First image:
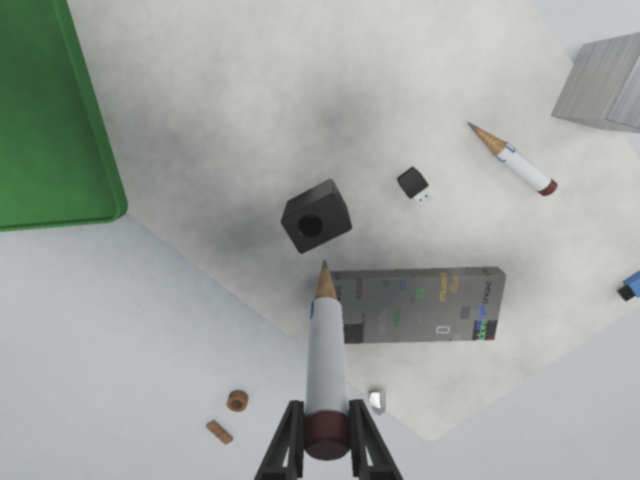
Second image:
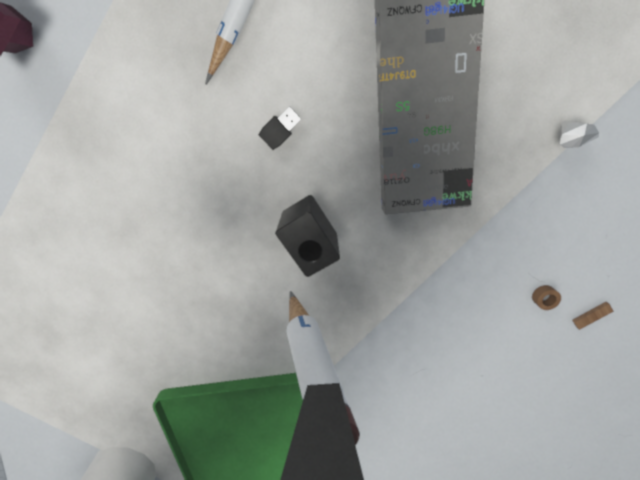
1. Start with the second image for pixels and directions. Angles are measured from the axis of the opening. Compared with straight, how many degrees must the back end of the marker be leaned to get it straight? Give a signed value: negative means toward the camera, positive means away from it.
+2°
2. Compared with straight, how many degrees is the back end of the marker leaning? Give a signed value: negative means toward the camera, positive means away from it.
-2°
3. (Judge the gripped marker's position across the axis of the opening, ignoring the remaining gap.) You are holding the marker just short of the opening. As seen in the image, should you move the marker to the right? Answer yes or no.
Yes
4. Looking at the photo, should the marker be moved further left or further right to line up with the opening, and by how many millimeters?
Further right, 9.0 mm
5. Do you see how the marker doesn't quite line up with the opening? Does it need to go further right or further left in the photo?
It needs to go further right.
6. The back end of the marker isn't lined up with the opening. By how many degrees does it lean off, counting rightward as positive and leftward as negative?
+13°
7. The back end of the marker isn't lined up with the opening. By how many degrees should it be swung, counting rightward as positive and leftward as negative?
-13°
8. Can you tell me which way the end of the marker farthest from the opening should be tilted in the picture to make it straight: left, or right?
Left
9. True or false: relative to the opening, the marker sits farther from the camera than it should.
False
